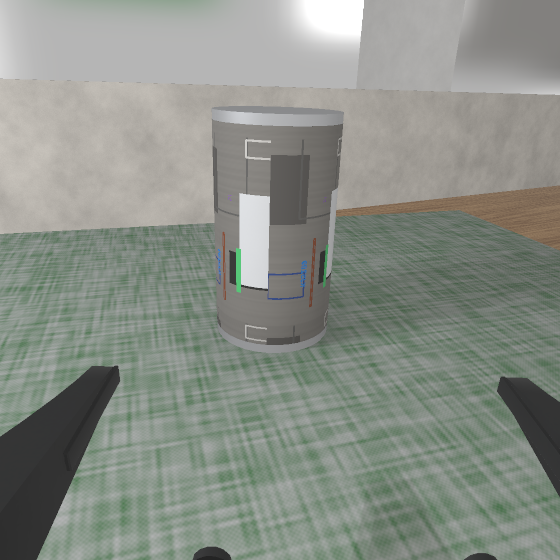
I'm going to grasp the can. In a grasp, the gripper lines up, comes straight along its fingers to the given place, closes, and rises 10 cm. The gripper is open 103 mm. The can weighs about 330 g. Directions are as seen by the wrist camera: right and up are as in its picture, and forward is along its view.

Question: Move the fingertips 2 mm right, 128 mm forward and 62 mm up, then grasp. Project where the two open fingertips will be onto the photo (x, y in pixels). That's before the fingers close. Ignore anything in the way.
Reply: (205, 213) and (392, 219)

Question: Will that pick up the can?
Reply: Yes.

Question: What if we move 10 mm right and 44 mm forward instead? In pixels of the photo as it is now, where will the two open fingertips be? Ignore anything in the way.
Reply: (189, 348) and (469, 356)
